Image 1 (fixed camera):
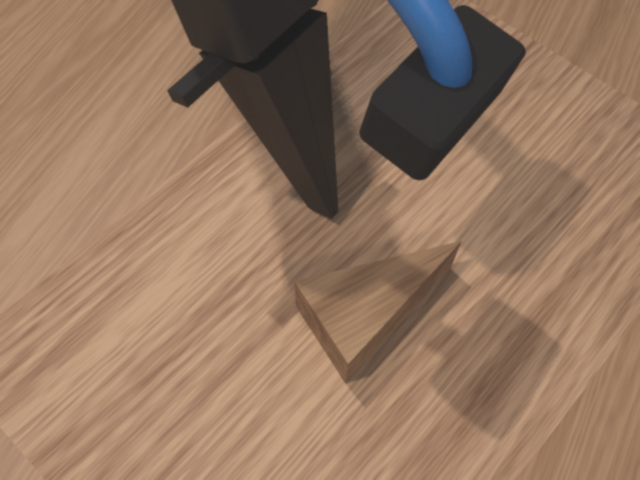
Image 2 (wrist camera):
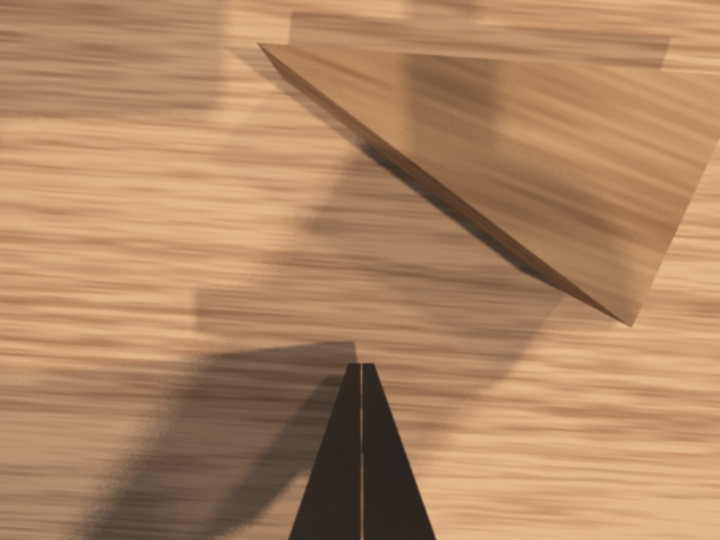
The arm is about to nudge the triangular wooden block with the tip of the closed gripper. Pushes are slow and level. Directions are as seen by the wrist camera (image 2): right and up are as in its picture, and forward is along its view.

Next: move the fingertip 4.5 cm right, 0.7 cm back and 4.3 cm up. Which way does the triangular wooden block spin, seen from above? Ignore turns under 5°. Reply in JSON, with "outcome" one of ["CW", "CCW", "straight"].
{"outcome": "CCW"}
